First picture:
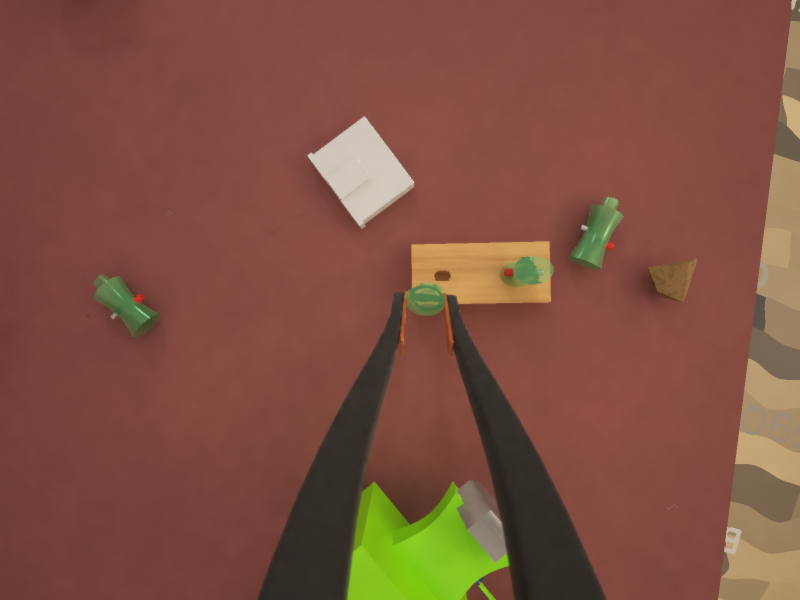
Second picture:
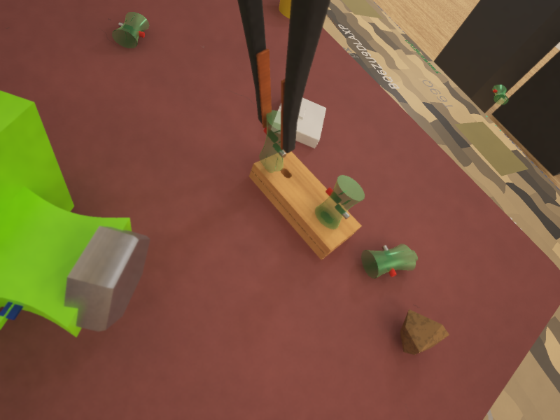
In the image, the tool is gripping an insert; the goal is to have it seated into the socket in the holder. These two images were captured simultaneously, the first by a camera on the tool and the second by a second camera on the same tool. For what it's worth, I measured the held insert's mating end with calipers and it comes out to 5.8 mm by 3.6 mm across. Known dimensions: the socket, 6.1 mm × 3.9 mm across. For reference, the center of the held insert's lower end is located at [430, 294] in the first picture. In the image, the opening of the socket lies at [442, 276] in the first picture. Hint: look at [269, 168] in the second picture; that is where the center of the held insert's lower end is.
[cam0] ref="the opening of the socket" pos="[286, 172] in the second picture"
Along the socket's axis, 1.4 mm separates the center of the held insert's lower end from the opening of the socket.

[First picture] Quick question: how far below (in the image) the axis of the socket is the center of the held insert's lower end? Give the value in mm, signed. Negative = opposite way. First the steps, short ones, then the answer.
Leading end at [430, 294], socket at [442, 276]
Gap along the axis ≈ 1.4 mm
Pushed straight in, it lands at [429, 294]
Its miss has a component of 18.6 px toward the bottom of the picture
Scale that way ≈ 2.66 px/mm
Offset = 18.6 / 2.66 = 7.0 mm
Answer: +7.0
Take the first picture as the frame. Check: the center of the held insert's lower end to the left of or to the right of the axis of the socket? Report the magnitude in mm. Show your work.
Leading end at [430, 294], socket at [442, 276]
Gap along the axis ≈ 1.4 mm
Pushed straight in, it lands at [429, 294]
Its miss has a component of 12.4 px to the left
Scale that way ≈ 2.66 px/mm
Offset = 12.4 / 2.66 = 4.7 mm
Answer: Left, 4.7 mm
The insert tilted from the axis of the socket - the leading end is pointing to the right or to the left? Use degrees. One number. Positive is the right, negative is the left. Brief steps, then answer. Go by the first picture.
Leading end at [430, 294]
20 mm back along its center line: [426, 299]
If it were straight, that would be at [432, 293]
The difference has a component of 6.3 px to the left
At about 3.06 px/mm, that's 6.3 / 3.06 = 2.1 mm
Its rear end leans asin(2.1 / 20) = 6° that way, so its leading end points to the right
Answer: +6
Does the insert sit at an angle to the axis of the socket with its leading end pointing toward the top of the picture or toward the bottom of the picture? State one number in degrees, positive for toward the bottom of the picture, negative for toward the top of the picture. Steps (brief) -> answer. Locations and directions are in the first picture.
Leading end at [430, 294]
20 mm back along its center line: [426, 299]
If it were straight, that would be at [432, 293]
The difference has a component of 5.6 px toward the bottom of the picture
At about 3.05 px/mm, that's 5.6 / 3.05 = 1.8 mm
Its rear end leans asin(1.8 / 20) = 5° that way, so its leading end points toward the top of the picture
Answer: -5
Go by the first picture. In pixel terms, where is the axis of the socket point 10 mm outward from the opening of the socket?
[444, 274]
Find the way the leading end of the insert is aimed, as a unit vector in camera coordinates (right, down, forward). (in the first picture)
[0.13, -0.08, 0.99]
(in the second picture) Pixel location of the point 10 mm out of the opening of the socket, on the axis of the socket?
[293, 158]
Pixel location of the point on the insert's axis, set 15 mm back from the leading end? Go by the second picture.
[275, 143]
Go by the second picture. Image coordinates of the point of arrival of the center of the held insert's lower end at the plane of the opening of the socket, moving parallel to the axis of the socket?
[268, 170]
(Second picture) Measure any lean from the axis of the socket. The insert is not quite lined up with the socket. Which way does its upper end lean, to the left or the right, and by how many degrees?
To the left, 8°
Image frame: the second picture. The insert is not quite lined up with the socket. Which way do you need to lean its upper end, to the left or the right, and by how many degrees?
To the right, 8°
